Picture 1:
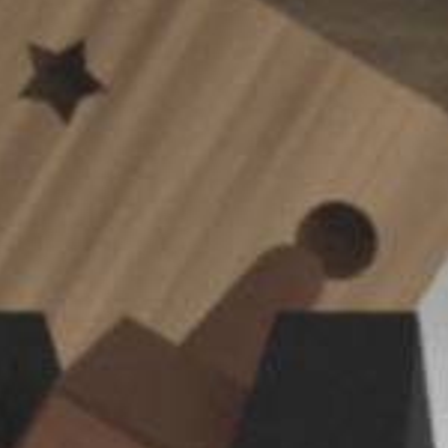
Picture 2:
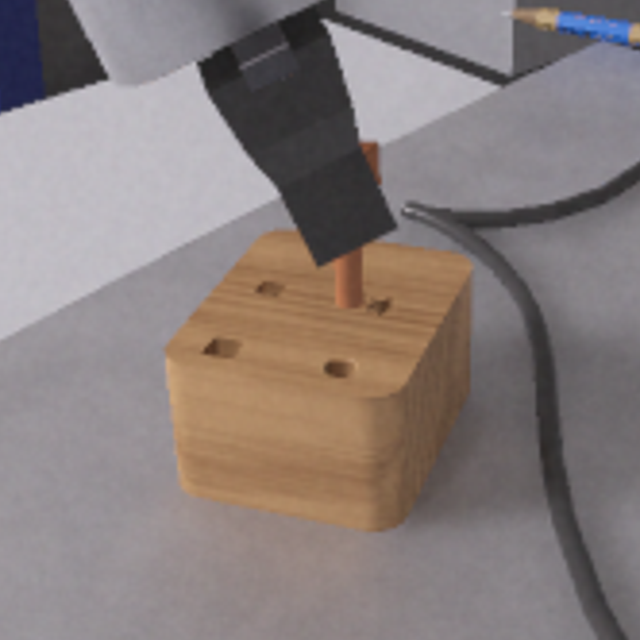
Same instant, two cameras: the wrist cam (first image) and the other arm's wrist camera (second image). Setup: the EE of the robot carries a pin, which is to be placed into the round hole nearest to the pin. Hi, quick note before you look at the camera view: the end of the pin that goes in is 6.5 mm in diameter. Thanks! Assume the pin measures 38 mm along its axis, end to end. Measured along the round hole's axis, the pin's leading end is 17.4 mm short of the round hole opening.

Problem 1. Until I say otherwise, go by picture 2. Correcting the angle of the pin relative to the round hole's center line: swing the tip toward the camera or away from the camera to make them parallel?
away
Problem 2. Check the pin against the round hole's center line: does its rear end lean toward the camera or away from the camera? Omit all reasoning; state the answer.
away
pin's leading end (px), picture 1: x=288, y=279
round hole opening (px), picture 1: x=336, y=240
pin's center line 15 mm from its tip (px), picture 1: x=227, y=353
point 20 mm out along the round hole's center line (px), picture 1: x=281, y=321
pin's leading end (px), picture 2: x=349, y=302
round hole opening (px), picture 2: x=340, y=367
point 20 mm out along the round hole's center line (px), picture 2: x=338, y=294
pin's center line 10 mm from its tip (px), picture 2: x=348, y=264
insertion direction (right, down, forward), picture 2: [-0.06, 0.86, 0.51]
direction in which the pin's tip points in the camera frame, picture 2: [-0.04, 0.88, 0.47]
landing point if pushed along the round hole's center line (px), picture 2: x=351, y=366
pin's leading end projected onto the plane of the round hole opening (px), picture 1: x=335, y=213
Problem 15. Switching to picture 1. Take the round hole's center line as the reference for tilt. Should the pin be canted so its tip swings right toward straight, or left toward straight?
Left
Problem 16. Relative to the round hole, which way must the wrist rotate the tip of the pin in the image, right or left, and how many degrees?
Left, 3 degrees
